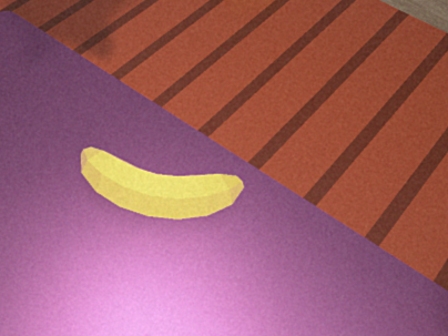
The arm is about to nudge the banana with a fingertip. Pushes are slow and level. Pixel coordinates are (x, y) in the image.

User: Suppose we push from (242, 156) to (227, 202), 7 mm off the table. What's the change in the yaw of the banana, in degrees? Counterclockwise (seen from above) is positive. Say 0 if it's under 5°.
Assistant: -19

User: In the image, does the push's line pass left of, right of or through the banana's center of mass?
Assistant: Right of it

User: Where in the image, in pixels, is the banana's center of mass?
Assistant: (154, 187)
